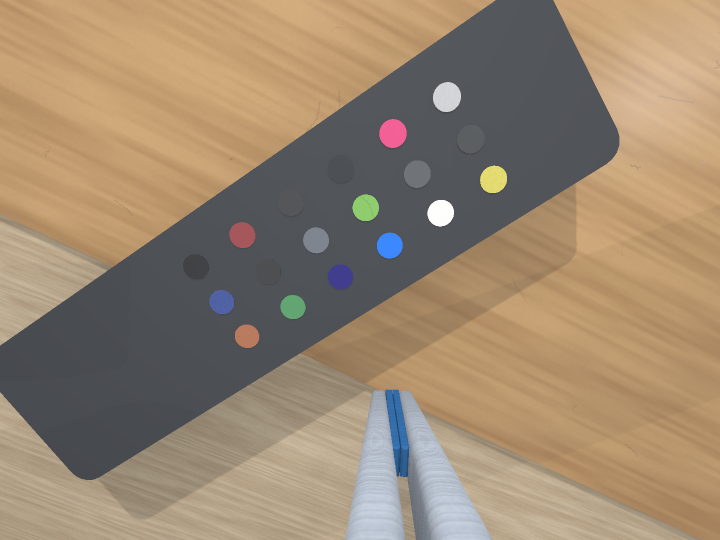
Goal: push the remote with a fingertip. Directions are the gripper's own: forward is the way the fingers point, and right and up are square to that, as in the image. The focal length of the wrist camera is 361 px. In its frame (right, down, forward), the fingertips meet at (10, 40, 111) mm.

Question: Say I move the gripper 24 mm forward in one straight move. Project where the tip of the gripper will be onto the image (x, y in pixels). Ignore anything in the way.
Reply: (386, 366)

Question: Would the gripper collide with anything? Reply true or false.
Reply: true

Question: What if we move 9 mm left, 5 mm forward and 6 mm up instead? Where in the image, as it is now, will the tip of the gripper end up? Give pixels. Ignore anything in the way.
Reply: (362, 375)

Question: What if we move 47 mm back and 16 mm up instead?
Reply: (415, 465)
